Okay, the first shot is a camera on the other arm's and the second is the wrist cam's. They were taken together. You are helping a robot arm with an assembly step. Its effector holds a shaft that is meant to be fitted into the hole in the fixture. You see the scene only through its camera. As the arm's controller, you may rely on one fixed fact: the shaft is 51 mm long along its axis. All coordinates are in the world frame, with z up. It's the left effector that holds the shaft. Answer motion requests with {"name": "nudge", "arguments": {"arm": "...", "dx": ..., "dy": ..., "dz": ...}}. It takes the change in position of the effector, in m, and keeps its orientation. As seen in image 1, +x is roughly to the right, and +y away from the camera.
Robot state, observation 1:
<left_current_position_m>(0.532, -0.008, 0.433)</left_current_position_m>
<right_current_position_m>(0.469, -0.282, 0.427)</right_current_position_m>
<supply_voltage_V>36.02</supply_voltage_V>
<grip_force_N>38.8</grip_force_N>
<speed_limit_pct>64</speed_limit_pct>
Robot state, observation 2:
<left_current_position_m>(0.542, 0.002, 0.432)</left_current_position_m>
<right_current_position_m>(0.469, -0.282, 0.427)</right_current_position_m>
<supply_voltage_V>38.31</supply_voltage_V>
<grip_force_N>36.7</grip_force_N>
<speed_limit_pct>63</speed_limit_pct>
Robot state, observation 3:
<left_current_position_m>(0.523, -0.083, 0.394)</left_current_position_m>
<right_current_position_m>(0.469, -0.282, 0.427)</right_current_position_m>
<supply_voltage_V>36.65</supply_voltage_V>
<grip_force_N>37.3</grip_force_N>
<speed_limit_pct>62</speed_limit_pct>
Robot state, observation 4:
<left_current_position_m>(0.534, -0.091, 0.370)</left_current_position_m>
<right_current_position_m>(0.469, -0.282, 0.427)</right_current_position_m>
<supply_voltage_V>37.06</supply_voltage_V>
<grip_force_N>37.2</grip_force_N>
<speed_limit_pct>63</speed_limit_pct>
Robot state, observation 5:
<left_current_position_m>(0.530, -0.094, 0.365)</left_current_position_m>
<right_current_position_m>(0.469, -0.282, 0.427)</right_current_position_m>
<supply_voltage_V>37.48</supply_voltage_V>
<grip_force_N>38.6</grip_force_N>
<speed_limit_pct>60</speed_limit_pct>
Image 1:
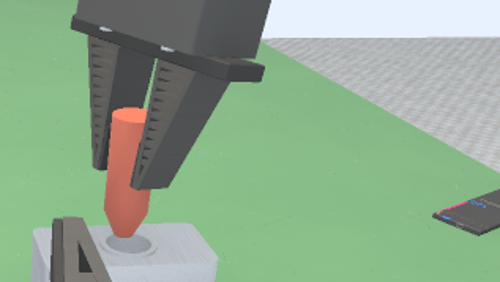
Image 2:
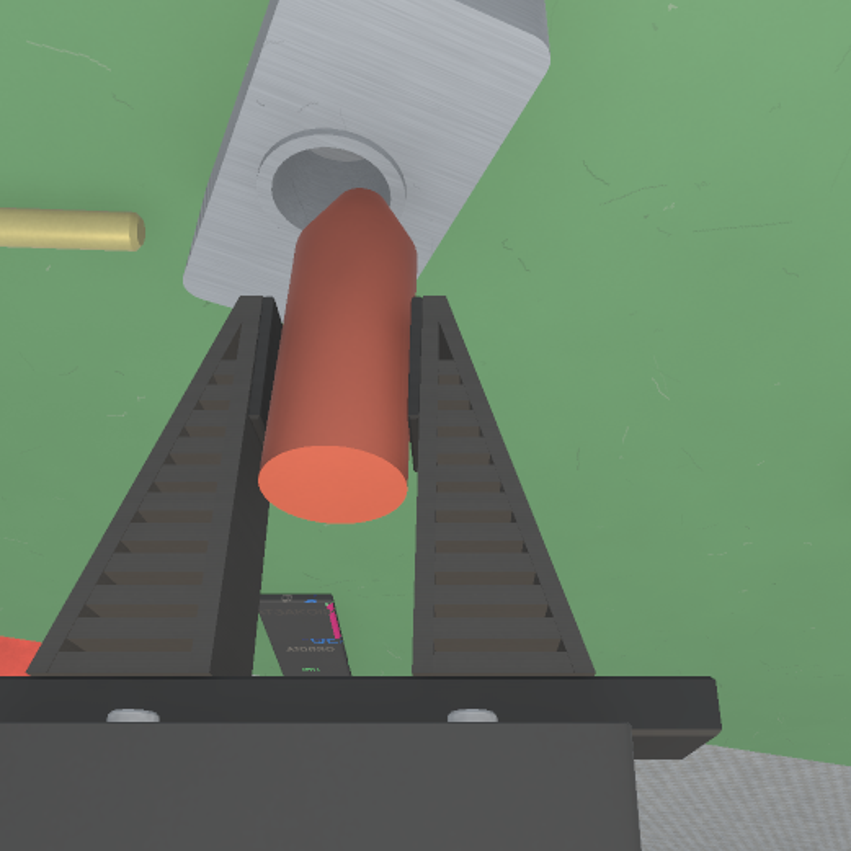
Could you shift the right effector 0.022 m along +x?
{"name": "nudge", "arguments": {"arm": "right", "dx": 0.022, "dy": 0.000, "dz": 0.000}}

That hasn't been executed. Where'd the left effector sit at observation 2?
(0.542, 0.002, 0.432)
